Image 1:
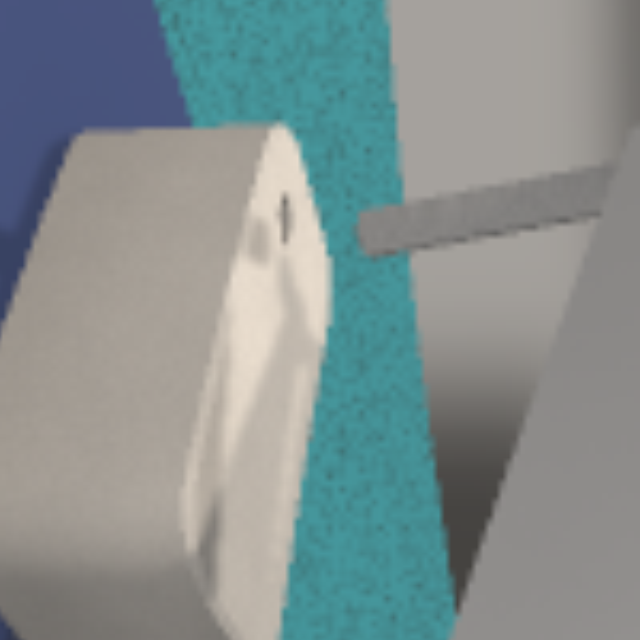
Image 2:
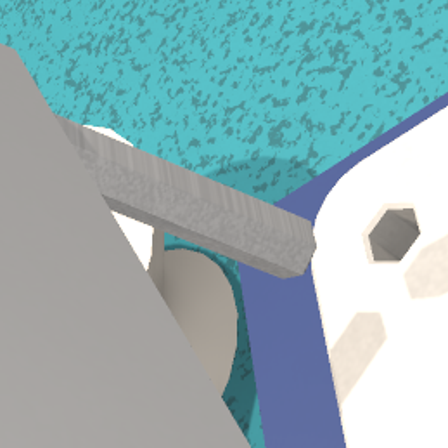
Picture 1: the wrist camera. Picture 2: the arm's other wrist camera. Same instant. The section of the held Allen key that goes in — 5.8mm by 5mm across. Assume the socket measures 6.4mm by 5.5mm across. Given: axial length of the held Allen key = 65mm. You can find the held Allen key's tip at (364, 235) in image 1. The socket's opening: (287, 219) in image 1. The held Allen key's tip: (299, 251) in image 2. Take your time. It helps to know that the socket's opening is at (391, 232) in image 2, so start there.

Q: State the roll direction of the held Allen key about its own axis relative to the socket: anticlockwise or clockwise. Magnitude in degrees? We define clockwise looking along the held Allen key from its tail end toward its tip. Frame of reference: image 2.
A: Anticlockwise, 3°
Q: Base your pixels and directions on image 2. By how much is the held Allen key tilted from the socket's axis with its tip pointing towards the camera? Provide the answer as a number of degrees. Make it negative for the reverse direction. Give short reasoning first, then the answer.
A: If it were straight, the held Allen key would be seen about 49° from end-on
It's seen about 56° from end-on
Its tail end leans 56 - 49 = 7° further from the camera, so its tip points nearer to the camera
Final answer: 7
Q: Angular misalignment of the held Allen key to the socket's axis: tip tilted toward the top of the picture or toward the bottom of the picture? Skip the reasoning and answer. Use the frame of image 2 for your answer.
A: Up
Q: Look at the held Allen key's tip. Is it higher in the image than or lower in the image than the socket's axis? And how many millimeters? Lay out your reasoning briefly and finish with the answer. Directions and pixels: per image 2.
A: Tip at (299, 251), socket at (391, 232)
Gap along the axis ≈ 11.1 mm
Pushed straight in, it lands at (374, 302)
Its miss has a component of 66.0 px toward the bottom of the picture
Scale that way ≈ 10.53 px/mm
Offset = 66.0 / 10.53 = 6.3 mm
Final answer: Lower, 6.3 mm
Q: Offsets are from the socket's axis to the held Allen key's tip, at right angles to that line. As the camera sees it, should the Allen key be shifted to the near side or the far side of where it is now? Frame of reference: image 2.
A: the far side
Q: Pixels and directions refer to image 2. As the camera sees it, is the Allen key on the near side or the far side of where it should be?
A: the near side
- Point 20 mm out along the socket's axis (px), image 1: (449, 215)
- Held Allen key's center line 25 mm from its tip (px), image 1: (572, 196)
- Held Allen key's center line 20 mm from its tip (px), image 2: (115, 175)
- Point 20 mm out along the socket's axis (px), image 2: (255, 135)
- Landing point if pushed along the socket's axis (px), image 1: (272, 237)
